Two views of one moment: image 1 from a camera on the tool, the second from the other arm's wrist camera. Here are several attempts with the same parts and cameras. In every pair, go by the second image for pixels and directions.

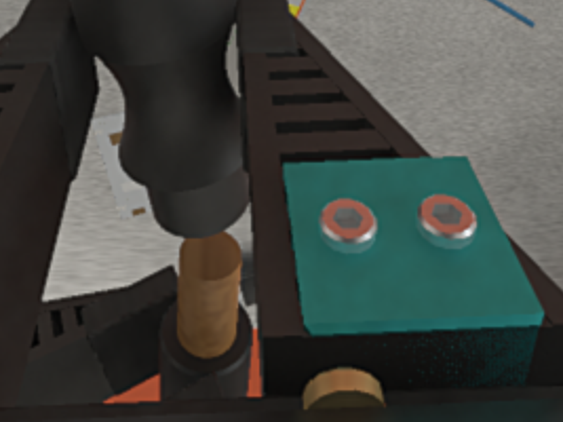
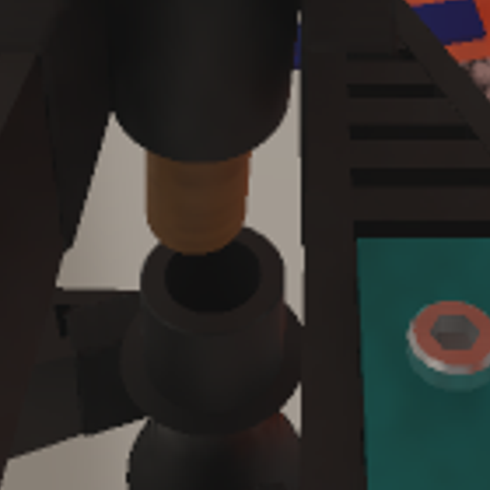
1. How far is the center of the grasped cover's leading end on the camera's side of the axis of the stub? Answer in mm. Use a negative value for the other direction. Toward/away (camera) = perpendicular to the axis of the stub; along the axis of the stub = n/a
1
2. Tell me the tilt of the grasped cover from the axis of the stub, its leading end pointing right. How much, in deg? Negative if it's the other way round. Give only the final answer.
-3
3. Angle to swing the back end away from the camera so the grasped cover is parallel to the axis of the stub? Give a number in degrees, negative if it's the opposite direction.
11
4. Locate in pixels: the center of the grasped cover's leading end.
(213, 274)
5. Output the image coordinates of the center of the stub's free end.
(196, 209)
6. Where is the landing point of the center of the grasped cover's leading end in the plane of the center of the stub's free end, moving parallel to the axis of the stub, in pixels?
(216, 220)

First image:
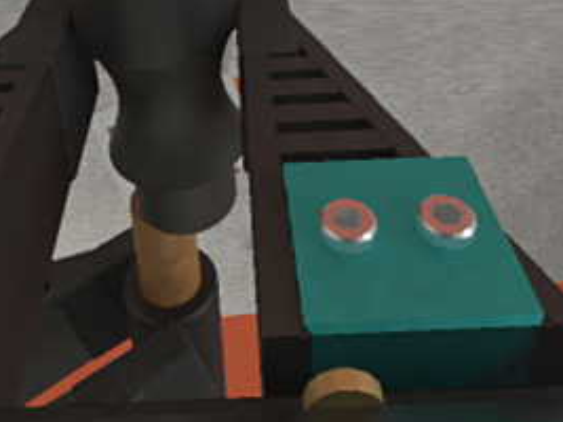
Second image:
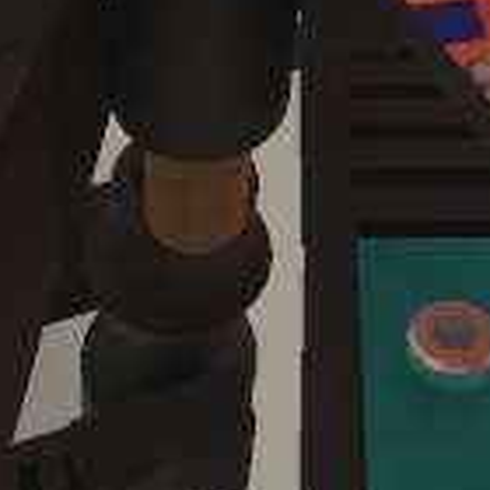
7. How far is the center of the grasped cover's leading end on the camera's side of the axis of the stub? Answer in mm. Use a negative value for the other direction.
-5
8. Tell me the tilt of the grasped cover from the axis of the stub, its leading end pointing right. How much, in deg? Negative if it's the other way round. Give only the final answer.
2
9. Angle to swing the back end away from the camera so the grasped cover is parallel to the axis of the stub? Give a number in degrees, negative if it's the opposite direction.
3
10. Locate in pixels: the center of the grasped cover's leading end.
(185, 179)
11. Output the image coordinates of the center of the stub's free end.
(196, 209)
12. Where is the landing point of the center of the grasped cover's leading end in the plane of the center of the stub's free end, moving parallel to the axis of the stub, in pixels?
(185, 175)

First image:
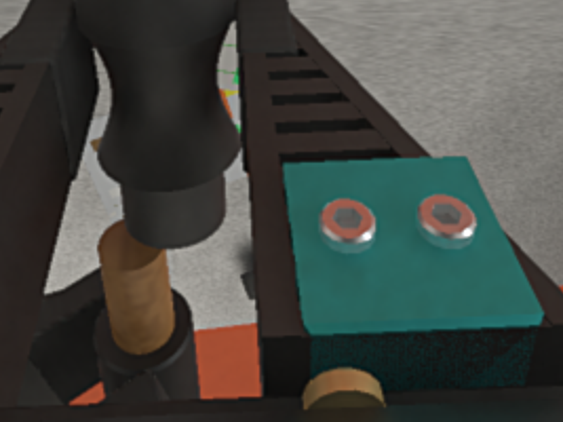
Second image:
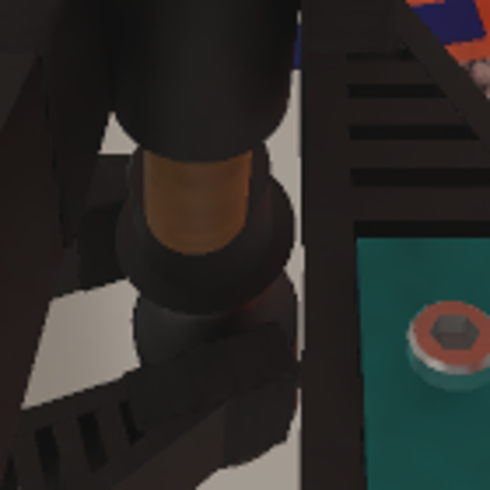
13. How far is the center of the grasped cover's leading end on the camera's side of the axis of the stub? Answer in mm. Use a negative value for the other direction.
-8
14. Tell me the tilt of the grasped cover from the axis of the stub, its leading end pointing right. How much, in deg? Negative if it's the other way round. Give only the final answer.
-5
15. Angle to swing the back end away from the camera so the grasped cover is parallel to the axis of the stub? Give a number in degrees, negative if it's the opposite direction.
-2
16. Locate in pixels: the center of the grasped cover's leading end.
(199, 168)
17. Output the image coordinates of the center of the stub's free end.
(196, 209)
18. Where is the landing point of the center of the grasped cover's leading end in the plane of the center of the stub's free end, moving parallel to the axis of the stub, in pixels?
(199, 151)
